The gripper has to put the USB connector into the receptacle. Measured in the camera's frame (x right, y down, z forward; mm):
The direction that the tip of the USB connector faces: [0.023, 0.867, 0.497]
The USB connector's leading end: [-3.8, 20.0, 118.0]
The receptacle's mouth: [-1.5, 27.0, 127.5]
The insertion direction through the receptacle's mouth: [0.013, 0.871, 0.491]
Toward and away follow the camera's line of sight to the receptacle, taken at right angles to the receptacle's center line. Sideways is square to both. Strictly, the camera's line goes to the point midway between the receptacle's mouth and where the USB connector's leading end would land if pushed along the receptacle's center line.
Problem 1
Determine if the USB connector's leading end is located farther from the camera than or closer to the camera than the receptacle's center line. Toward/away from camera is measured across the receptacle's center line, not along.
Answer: Closer
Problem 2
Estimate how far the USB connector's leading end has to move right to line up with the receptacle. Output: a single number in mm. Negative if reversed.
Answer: +2.4
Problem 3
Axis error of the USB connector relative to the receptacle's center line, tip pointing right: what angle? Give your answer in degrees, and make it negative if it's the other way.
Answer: +1
